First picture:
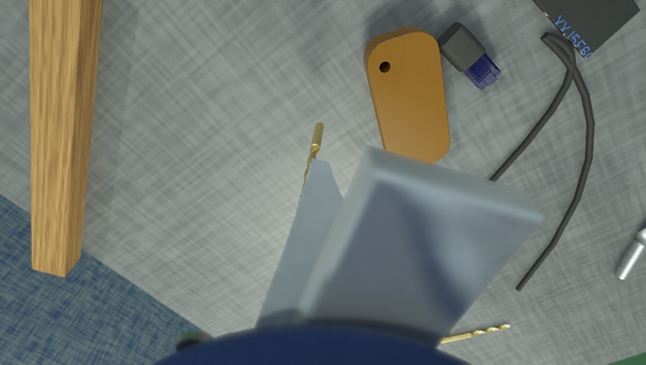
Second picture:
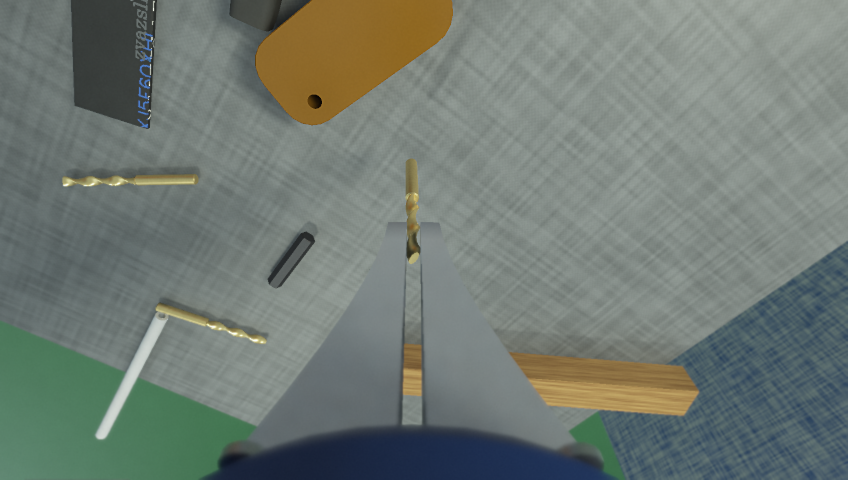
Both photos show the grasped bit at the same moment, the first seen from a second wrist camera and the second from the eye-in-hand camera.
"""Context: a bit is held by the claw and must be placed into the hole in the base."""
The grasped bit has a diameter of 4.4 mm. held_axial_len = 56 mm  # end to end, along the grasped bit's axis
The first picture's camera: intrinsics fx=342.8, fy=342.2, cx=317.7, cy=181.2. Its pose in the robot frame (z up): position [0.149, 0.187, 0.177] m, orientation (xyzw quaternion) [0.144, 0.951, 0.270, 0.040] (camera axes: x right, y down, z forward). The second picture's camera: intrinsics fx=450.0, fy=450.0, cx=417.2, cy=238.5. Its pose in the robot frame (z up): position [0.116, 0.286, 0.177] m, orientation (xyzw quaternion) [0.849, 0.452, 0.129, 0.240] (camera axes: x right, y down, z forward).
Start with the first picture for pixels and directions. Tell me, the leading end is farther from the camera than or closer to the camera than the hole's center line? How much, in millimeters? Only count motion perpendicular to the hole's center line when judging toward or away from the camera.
16.4 mm farther
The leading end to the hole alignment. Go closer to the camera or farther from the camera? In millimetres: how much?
16.4 mm closer
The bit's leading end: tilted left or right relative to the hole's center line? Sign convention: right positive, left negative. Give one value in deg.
4
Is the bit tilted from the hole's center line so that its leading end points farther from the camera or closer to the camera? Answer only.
farther
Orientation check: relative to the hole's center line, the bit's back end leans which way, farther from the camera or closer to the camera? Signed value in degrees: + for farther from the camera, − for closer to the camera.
-2
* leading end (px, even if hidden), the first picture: (319, 126)
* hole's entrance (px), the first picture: (384, 67)
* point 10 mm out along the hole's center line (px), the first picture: (388, 72)
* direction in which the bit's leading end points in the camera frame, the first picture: [0.08, -0.52, 0.85]
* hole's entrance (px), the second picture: (314, 101)
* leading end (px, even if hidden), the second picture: (411, 163)
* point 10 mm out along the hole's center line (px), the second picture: (309, 109)
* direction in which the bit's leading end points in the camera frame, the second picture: [-0.02, -0.59, 0.81]
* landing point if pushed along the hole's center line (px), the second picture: (411, 157)
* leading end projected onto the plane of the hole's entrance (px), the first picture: (319, 121)
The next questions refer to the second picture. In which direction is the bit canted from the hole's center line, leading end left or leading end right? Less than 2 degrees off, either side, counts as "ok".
left
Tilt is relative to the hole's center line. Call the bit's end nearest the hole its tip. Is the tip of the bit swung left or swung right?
It's swung left.
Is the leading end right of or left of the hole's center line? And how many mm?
39.2 mm right
